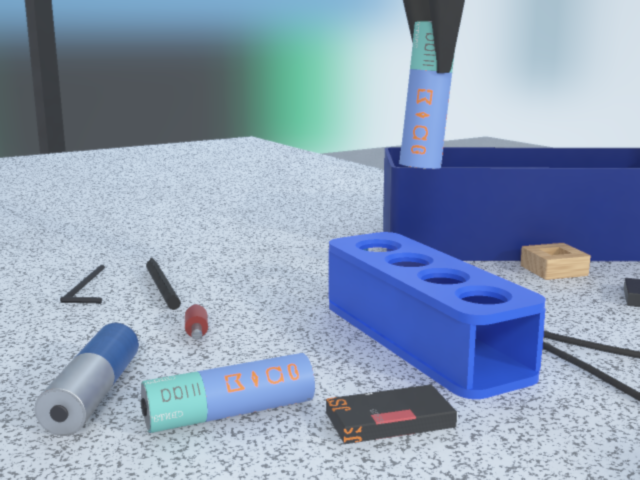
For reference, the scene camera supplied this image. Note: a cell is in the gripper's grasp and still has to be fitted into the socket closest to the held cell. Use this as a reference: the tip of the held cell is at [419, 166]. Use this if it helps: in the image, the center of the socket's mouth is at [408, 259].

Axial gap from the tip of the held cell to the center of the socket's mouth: 50.3 mm
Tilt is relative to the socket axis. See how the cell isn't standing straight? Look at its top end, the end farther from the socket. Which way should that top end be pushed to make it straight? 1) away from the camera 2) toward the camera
2
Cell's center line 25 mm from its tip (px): [425, 116]
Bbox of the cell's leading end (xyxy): [399, 163, 440, 169]
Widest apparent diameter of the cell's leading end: 42 px
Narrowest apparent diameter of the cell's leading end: 4 px
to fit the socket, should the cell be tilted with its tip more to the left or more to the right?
right
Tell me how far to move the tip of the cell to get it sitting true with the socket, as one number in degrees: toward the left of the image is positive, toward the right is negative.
-5°
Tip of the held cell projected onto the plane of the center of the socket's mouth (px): [416, 260]
